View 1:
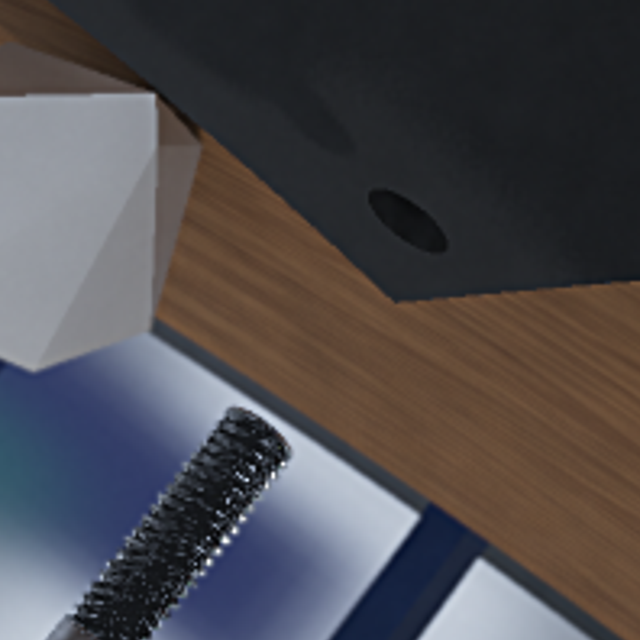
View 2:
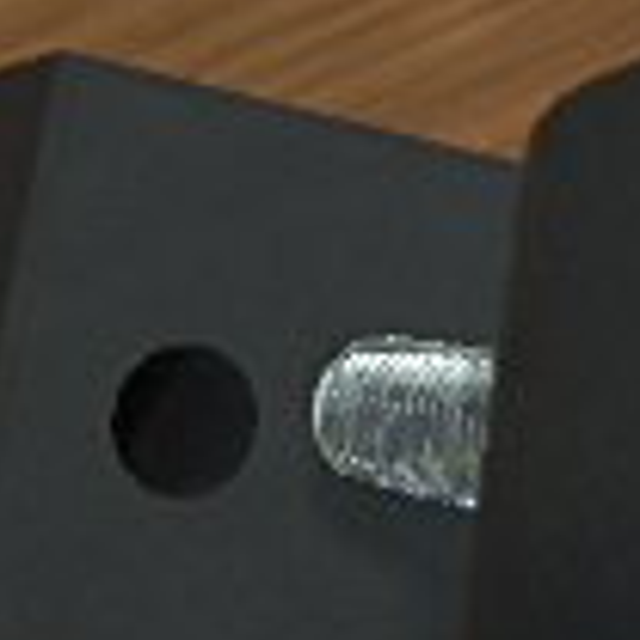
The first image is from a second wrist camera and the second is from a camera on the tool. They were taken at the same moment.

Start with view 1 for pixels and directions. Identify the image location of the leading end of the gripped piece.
[261, 431]

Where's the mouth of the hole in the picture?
[407, 221]

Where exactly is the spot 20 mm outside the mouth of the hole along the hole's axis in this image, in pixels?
[291, 378]

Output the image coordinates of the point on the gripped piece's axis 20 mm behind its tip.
[132, 598]

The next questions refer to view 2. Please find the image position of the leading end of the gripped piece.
[375, 408]

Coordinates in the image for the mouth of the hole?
[185, 421]

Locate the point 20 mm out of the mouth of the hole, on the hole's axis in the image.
[338, 414]

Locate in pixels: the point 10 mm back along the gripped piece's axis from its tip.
[471, 426]

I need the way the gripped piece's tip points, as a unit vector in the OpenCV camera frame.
[-0.63, 0.05, 0.77]

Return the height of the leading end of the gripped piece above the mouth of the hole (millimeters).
26 mm

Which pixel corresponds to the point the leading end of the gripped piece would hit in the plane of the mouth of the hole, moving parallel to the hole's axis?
[173, 417]

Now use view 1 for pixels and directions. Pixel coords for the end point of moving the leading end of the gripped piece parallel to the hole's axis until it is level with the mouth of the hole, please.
[413, 227]

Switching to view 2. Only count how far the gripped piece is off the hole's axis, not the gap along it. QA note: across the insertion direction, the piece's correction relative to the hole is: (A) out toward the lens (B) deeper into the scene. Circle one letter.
B

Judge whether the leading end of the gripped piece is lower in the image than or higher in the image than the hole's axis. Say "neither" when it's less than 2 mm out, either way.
neither

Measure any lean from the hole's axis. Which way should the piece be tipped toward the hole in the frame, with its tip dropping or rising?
dropping

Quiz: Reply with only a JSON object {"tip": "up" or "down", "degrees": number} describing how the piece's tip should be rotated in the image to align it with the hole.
{"tip": "down", "degrees": 6}
